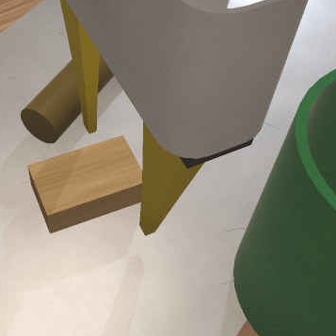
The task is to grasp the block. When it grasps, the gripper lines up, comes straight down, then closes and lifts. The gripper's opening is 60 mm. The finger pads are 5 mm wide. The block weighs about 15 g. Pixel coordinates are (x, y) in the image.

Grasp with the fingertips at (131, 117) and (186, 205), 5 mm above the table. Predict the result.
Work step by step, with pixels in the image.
Way in: clear.
Between the pads: nothing. They close 11 mm to the side of it.
Answer: The fingers miss it, and close on air.
